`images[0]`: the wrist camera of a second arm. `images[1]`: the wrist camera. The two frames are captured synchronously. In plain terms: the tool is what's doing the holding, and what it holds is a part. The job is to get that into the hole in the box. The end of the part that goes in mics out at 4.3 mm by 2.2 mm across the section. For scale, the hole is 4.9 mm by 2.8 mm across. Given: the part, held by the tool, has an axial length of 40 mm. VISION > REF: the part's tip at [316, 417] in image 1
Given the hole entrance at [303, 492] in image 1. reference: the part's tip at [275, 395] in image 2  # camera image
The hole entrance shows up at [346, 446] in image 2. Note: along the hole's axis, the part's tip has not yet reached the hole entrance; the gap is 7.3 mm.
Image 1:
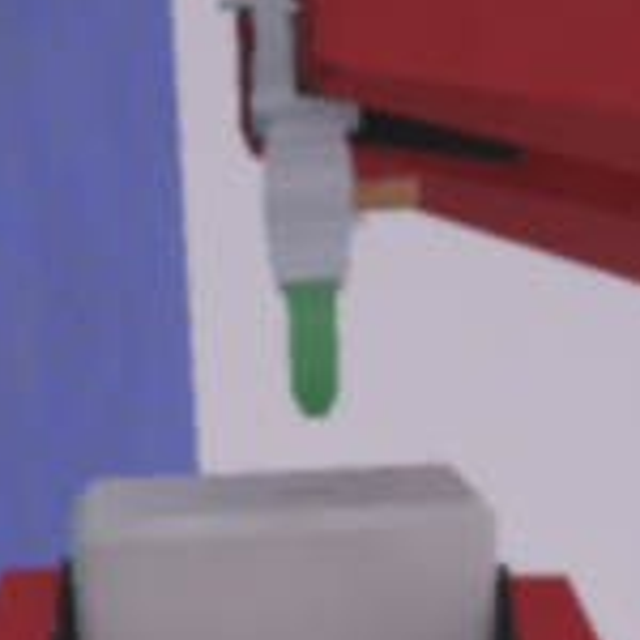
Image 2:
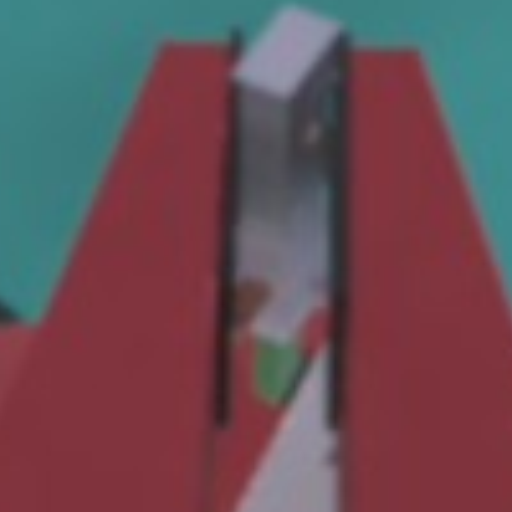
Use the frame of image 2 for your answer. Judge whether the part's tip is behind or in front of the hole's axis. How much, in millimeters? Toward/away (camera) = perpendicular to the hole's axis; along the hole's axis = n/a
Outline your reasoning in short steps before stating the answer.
Image 2: tip at [275, 395], hole at [346, 446]
Image 1: tip at [316, 417], hole at [303, 492]
Let g be the gap along the axis, d the offset away from image 2's camera, and s the offset to the right in image 2
s ≈ -4.0 mm
In image 2 it looks 6.8 mm out along the axis: 0.75 g + 0.66 d + 0.01 s = 6.8
In image 1 it looks 6.2 mm out along the axis: 0.98 g - 0.14 d + 0.15 s = 6.2
Solving: g = 7.2 mm, d = 2.1 mm
So: Behind, 2.1 mm

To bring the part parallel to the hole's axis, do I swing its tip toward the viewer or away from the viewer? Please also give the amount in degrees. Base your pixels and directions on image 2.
Toward, 14 deg

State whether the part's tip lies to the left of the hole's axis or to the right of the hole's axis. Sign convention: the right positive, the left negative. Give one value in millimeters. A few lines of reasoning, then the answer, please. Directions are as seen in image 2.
Tip at [275, 395], hole at [346, 446]
Gap along the axis ≈ 7.3 mm
Pushed straight in, it lands at [300, 450]
Its miss has a component of 43.3 px to the left
Scale that way ≈ 10.8 px/mm
Offset = 43.3 / 10.8 = 4.0 mm
So: -4.0

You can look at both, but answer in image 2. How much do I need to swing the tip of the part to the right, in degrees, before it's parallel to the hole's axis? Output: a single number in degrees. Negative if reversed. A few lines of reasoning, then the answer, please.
Tip at [275, 395]
30 mm back along its center line: [283, 152]
If it were straight, that would be at [157, 131]
The difference has a component of 106.8 px to the right
At about 12.59 px/mm, that's 106.8 / 12.59 = 8.5 mm
Its rear end leans asin(8.5 / 30) = 16° that way, so its tip points to the left
So: 16

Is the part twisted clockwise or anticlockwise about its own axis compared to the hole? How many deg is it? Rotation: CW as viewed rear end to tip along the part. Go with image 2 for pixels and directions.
Unclear from this view: probably between 12 deg clockwise and 17 deg anticlockwise. A closer look or another angle would help.
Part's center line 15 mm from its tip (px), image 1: [309, 238]
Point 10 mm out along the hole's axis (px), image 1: [301, 377]
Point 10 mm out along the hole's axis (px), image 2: [312, 368]
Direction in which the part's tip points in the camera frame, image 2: [-0.01, 0.59, 0.81]
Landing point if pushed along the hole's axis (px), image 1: [317, 502]

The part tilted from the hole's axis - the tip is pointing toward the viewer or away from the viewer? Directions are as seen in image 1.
Toward

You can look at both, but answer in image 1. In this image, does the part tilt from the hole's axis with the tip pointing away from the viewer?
No
